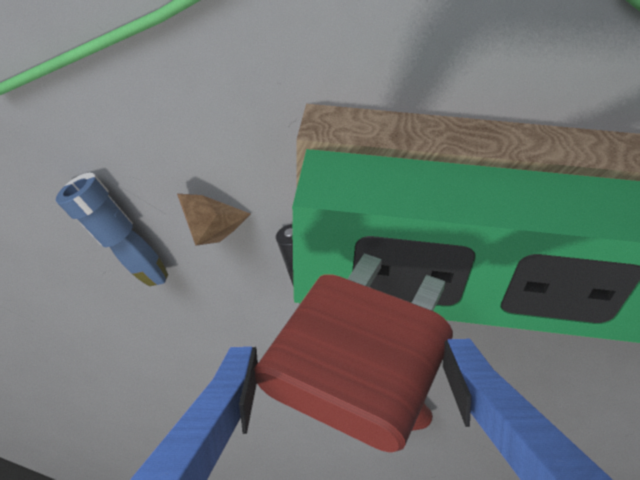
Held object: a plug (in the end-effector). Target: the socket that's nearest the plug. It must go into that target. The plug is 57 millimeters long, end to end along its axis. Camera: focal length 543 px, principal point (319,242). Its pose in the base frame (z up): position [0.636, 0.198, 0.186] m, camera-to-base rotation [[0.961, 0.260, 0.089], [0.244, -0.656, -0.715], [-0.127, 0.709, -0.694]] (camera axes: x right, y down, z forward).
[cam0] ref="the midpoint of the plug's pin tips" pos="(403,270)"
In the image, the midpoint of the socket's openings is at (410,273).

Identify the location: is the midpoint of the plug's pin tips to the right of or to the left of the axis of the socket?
Left
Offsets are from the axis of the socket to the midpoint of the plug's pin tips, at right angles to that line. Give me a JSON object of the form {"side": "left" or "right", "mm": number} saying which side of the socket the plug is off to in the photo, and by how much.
{"side": "left", "mm": 2}
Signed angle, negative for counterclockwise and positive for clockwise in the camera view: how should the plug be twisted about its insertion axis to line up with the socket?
4°
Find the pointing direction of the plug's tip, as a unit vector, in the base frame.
[0.35, 0.09, -0.93]
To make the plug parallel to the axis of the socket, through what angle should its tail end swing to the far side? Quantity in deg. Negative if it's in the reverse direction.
2
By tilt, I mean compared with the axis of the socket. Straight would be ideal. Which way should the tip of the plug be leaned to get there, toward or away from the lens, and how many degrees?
Toward the lens, 2°
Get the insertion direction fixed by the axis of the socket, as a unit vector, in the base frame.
[0.00, 0.00, -1.00]
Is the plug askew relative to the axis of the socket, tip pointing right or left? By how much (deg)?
21° right
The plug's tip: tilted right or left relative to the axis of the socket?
Right
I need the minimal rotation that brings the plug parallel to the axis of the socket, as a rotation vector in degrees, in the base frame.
[-5, 20, 0]
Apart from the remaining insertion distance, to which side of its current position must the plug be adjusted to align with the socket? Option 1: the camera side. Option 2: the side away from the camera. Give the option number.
2
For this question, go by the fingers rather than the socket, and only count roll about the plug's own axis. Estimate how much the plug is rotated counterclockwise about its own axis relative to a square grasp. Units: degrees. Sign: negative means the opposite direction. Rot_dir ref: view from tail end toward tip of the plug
0
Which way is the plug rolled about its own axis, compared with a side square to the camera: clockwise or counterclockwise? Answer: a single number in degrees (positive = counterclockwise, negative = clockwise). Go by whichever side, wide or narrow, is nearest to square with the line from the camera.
16
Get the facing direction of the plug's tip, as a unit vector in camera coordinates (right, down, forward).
[0.47, -0.63, 0.62]
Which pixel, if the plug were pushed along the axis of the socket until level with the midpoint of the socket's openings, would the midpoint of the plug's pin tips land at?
(404,253)
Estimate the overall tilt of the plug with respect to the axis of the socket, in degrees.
21
